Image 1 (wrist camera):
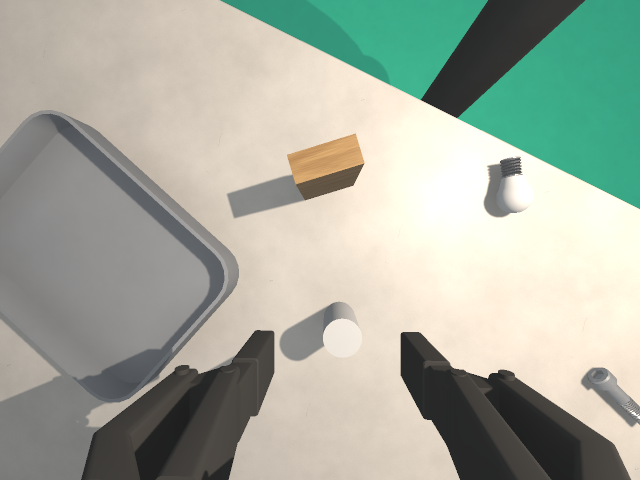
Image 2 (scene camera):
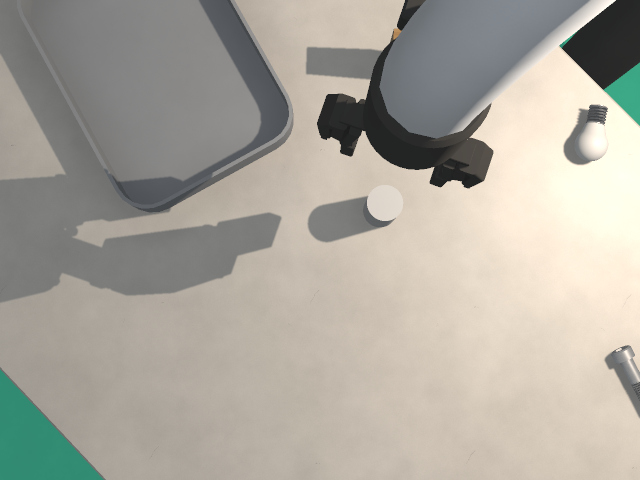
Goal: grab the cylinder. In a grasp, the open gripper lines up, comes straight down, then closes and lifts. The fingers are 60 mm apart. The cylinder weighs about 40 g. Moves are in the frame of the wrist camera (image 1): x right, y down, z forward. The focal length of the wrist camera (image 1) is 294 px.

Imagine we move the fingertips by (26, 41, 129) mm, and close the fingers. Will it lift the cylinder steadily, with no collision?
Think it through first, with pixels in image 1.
Open fingertips: (324, 343) and (389, 343)
Their height above the table: 20 mm
Way in: clear.
The fingers overlap it by 41 mm from their tips.
They only catch its edge, so the first finger pushes it aside.
Answer: No

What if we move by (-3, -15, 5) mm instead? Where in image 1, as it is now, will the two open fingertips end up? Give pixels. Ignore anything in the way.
(269, 319) and (390, 320)
